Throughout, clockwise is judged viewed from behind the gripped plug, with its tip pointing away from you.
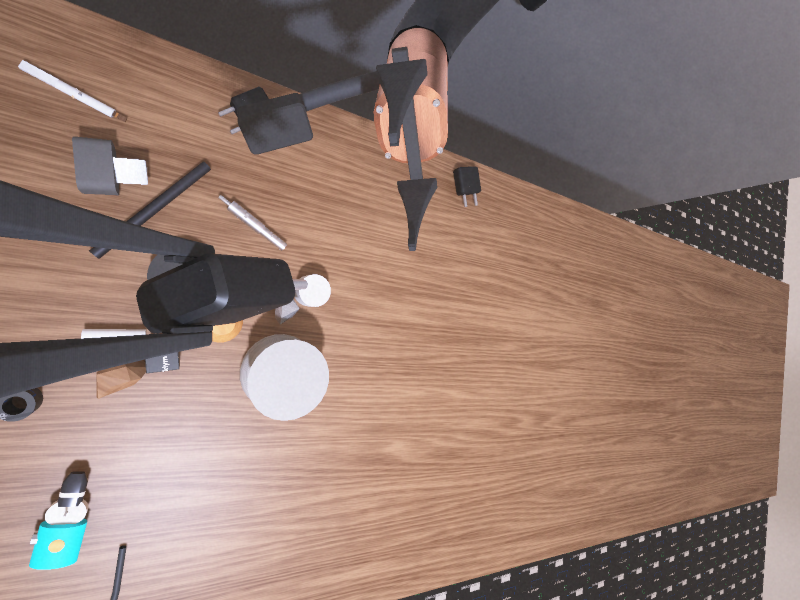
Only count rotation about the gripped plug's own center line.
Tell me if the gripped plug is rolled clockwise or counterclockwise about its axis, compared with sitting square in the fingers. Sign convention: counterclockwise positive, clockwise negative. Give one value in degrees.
18
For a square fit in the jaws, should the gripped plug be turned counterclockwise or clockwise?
clockwise
